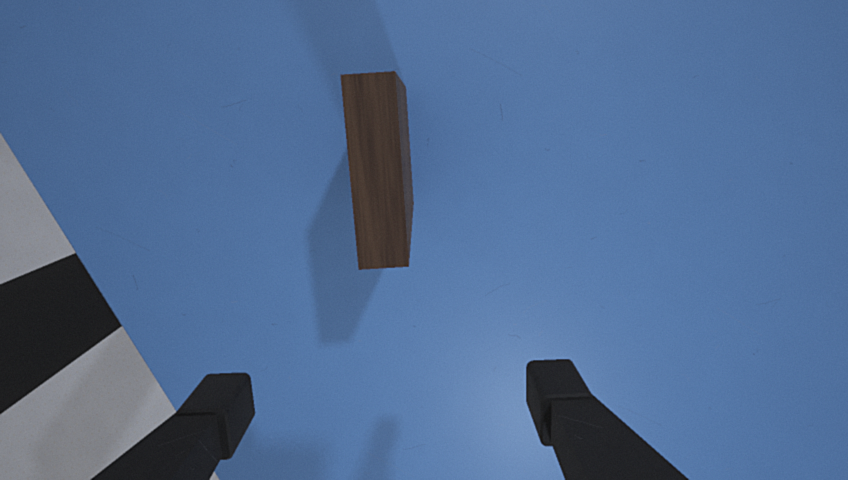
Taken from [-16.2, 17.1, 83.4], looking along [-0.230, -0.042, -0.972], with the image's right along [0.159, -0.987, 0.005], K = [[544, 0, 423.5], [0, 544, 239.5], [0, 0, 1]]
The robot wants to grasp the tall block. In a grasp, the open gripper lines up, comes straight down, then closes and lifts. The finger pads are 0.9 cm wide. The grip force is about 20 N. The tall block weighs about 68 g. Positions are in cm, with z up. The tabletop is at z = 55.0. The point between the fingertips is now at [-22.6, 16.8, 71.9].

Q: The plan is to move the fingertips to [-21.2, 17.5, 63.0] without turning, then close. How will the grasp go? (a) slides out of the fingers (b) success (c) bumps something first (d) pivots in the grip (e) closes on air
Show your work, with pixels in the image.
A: Open fingertips: [306, 240] and [470, 233]
Their height above the table: 8.0 cm
Way in: clear.
The fingers overlap it by 3.9 cm from their tips.
Width at the pads: 1.5 cm
Once gripped, the pads press on it head-on.
Weight: about 68 g
Center of mass: [387, 157], 2.8 cm horizontally from the middle of where it's gripped
The pads can hold that.
Answer: b
